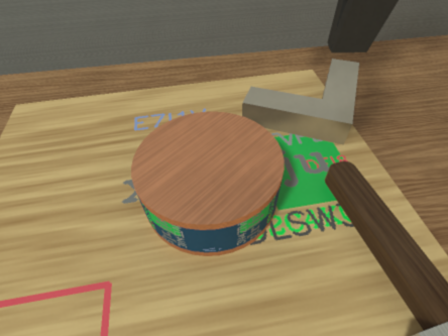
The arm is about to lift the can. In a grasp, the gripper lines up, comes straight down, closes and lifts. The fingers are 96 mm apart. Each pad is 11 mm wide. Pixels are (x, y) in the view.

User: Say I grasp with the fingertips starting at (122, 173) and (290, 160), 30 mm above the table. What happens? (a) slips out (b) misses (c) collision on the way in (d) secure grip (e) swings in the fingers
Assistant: d
